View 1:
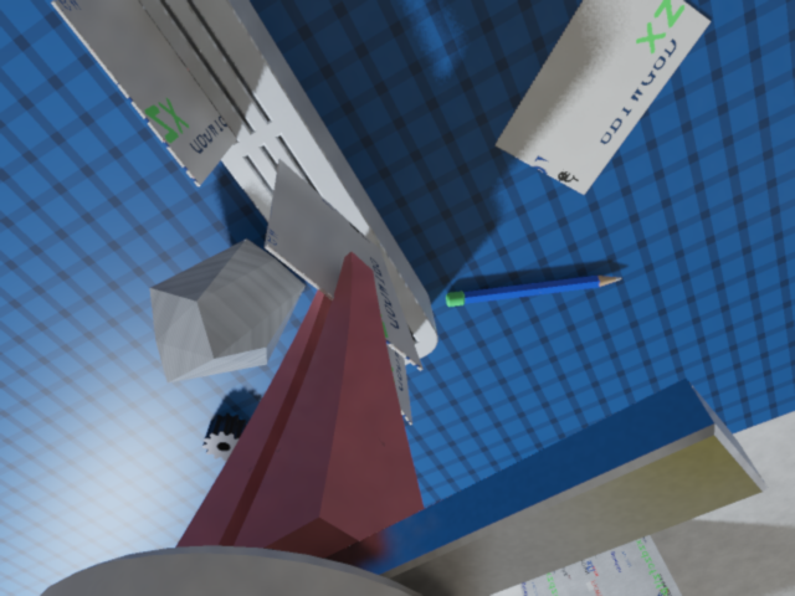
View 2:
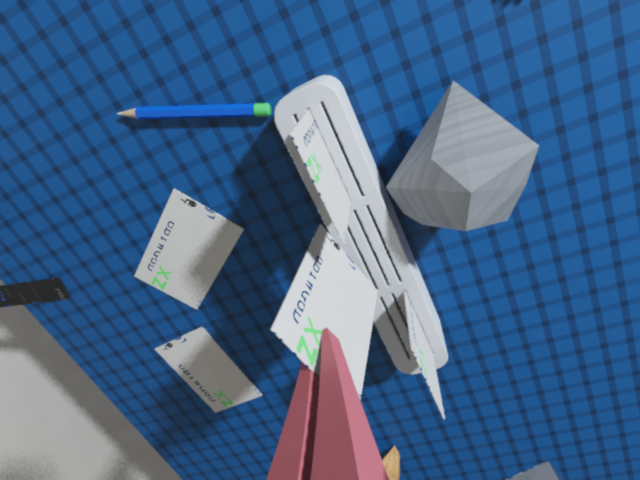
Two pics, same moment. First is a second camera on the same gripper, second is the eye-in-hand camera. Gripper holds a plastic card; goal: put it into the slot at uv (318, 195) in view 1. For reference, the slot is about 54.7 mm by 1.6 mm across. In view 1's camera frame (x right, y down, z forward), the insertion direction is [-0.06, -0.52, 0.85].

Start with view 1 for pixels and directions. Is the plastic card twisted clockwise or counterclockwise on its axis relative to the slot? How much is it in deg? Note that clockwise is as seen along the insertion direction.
counterclockwise, 14 deg
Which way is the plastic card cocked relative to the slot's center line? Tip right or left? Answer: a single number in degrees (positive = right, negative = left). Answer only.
-5
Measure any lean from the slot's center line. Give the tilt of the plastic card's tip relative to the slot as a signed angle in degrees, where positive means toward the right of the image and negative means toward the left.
-5°
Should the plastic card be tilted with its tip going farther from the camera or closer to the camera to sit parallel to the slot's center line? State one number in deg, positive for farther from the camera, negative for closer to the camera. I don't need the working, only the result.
-4
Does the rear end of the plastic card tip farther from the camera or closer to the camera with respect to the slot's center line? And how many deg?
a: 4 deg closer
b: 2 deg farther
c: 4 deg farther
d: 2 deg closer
a
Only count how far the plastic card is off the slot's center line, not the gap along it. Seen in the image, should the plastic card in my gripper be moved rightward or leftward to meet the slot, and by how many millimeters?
Leftward, 6.3 mm
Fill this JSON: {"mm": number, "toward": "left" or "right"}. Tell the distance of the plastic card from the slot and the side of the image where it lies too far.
{"mm": 6.3, "toward": "right"}
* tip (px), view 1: (332, 207)
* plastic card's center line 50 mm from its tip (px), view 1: (341, 256)
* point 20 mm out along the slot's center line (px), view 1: (314, 213)
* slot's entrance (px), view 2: (360, 254)
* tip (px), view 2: (349, 258)
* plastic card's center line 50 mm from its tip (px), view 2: (333, 315)
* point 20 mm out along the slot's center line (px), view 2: (359, 272)
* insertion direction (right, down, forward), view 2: [0.11, -0.46, 0.88]
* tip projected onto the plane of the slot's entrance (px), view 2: (350, 250)
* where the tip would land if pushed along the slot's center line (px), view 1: (333, 198)
